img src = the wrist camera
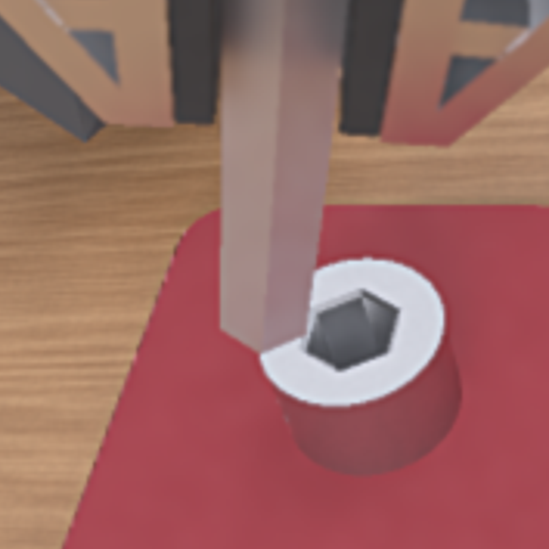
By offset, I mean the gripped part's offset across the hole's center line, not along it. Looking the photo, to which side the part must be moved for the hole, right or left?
Right

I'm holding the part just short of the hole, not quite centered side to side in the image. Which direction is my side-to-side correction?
Rightward.

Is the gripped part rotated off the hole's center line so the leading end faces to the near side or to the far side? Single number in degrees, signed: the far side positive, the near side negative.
20

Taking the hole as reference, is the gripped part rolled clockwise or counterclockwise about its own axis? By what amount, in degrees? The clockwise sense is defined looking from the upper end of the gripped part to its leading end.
Counterclockwise, 9 degrees

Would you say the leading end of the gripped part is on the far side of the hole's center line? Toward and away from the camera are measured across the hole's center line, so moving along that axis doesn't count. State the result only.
No

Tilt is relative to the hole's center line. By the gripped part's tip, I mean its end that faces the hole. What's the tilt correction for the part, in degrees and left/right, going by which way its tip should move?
12° right

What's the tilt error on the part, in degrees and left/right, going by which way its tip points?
12° left
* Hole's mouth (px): [350, 329]
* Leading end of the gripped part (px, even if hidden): [264, 312]
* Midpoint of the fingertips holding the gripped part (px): [281, 54]
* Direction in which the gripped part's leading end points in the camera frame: [0.09, 0.35, 0.93]
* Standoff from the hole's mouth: 10.8 mm
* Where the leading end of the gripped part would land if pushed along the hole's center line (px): [296, 392]
